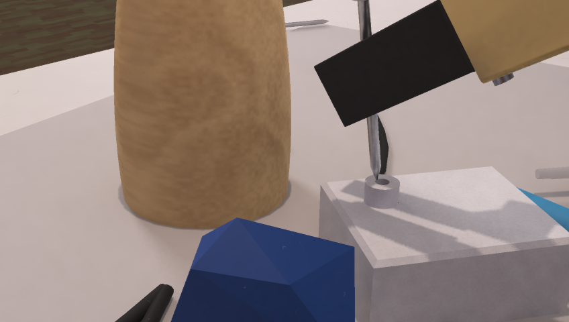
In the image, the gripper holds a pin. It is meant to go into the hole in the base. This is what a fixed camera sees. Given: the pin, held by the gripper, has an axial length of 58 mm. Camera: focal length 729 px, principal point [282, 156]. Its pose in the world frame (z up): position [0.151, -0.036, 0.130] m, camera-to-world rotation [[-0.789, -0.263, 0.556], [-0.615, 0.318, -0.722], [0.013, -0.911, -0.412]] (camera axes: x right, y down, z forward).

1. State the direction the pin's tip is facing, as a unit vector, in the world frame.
[-0.07, -0.14, -0.99]
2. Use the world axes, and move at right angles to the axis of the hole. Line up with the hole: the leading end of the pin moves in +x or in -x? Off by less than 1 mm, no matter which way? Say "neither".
-x
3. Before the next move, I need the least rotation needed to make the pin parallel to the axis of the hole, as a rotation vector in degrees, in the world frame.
[8, -4, 0]
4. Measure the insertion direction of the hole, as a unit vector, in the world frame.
[0.00, 0.00, -1.00]
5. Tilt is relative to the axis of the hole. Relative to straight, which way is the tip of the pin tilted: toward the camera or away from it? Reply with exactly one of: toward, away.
away
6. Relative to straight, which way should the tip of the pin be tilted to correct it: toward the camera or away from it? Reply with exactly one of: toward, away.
toward
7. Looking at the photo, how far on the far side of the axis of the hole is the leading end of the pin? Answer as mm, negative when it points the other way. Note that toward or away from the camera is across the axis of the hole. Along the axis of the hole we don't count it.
+1
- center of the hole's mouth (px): [382, 181]
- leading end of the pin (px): [376, 179]
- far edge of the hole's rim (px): [382, 178]
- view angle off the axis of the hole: 64°
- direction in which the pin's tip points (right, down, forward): [0.12, 0.87, 0.47]
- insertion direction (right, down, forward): [-0.01, 0.91, 0.41]
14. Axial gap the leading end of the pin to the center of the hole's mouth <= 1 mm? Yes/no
yes
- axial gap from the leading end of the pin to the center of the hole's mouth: 0 mm
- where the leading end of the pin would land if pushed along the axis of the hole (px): [376, 180]
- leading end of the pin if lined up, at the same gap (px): [382, 181]
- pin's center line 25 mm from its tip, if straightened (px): [382, 102]
